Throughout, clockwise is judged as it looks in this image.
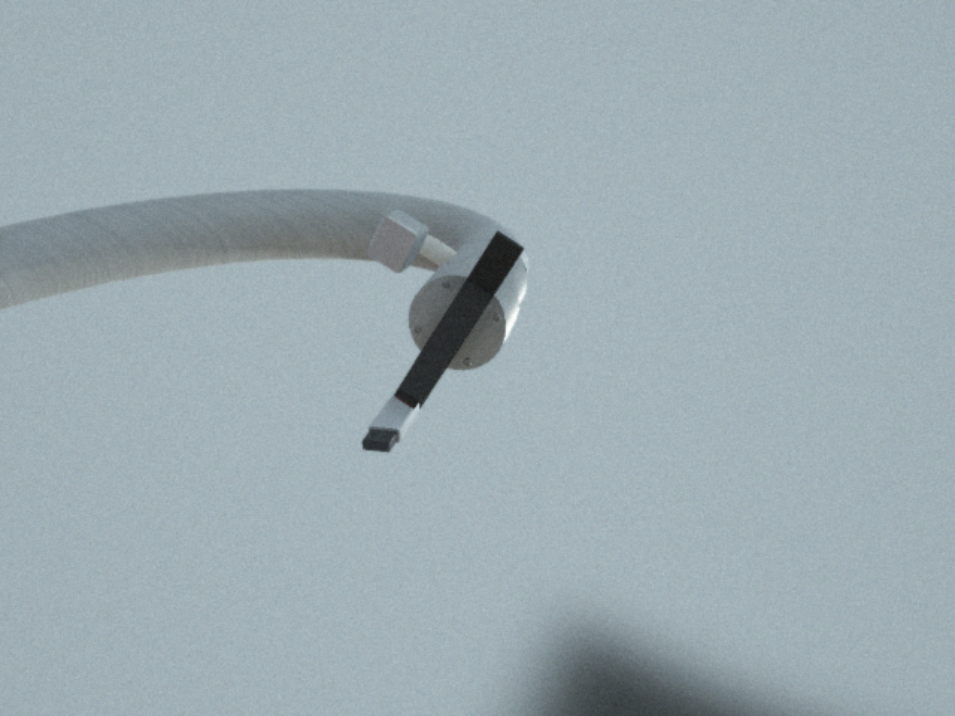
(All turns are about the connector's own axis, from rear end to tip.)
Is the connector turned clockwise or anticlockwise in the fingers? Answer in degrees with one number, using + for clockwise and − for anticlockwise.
-30
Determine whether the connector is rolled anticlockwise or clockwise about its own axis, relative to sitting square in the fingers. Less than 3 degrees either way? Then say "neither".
anticlockwise
